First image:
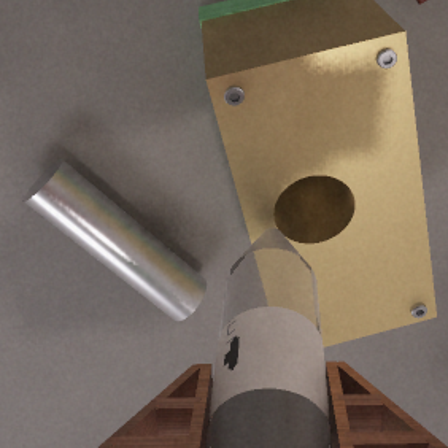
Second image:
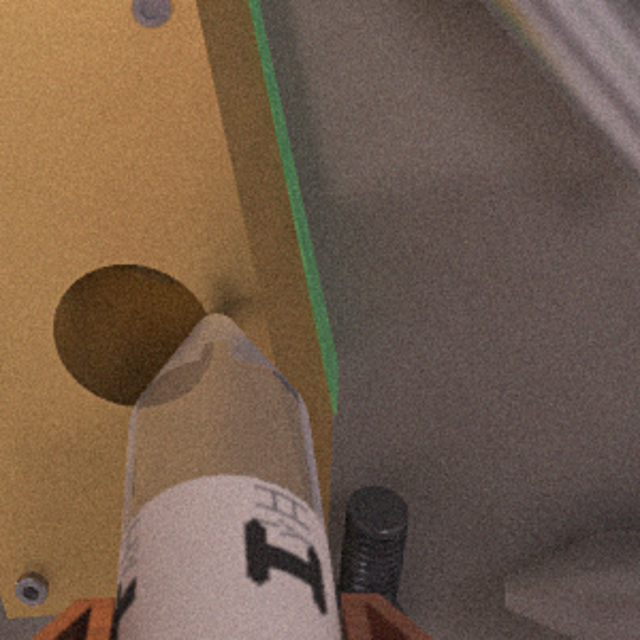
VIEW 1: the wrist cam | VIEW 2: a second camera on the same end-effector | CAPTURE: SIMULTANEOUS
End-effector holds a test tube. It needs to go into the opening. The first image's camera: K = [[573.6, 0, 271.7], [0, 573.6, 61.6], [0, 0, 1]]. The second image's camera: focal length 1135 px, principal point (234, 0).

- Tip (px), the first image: (272, 236)
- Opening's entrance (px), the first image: (314, 210)
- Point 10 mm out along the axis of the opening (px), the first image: (322, 235)
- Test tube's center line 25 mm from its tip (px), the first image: (271, 306)
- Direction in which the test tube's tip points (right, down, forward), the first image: [0.01, -0.33, 0.95]
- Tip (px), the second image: (215, 330)
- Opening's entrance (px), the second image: (132, 337)
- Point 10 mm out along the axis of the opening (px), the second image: (117, 381)
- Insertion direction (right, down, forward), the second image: [0.11, -0.28, 0.95]
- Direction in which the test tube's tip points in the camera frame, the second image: [-0.04, -0.35, 0.94]
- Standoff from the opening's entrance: 3.7 mm
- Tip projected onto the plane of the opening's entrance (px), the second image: (219, 315)
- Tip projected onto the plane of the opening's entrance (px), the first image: (270, 227)

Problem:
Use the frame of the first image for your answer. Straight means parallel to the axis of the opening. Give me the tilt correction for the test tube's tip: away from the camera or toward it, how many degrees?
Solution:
Toward the camera, 6°

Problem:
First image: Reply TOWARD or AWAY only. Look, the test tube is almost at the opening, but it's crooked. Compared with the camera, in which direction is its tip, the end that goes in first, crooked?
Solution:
AWAY

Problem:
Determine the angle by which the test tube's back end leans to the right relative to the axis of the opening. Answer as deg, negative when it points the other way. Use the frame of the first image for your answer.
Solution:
-7

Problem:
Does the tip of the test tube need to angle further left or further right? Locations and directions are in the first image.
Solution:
Further left

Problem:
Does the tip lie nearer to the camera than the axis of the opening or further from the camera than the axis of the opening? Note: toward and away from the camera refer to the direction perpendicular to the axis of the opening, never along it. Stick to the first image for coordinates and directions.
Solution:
Further
